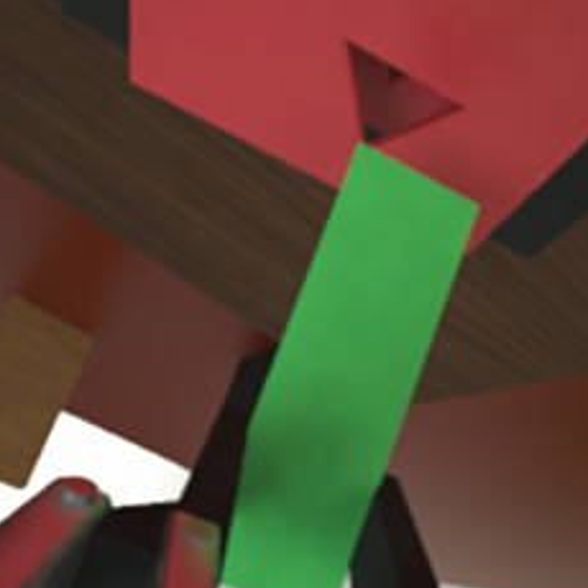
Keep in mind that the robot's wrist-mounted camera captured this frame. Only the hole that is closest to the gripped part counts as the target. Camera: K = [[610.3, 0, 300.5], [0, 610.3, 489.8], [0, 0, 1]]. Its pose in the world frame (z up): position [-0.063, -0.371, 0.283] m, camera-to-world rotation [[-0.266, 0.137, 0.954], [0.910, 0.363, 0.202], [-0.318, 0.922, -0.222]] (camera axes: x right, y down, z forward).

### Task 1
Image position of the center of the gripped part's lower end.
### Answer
(405, 194)

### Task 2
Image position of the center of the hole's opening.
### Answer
(389, 107)

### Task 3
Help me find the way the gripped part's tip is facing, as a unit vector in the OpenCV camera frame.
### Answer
[0.35, -0.93, 0.10]

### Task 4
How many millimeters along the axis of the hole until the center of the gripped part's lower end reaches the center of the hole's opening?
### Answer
20.4 mm

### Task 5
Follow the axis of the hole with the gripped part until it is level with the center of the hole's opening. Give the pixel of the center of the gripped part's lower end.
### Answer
(430, 120)

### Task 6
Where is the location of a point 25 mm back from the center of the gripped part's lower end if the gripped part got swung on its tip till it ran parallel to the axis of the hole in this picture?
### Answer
(371, 291)

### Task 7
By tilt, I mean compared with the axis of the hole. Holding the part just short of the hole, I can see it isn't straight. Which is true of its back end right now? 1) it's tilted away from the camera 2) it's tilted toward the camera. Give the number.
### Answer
1

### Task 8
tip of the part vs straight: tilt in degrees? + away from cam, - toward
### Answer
-7°

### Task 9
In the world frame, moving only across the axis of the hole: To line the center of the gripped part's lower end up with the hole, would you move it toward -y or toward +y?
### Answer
-y

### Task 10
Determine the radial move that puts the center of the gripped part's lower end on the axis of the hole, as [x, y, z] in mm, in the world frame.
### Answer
[2.2, -9.4, 0.0]

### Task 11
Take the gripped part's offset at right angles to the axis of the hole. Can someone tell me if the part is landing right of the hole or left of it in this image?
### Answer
It's landing right of it.

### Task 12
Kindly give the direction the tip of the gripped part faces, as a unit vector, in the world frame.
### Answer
[-0.12, 0.00, -0.99]

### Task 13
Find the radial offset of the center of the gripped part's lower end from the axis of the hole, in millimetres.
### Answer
9.7 mm
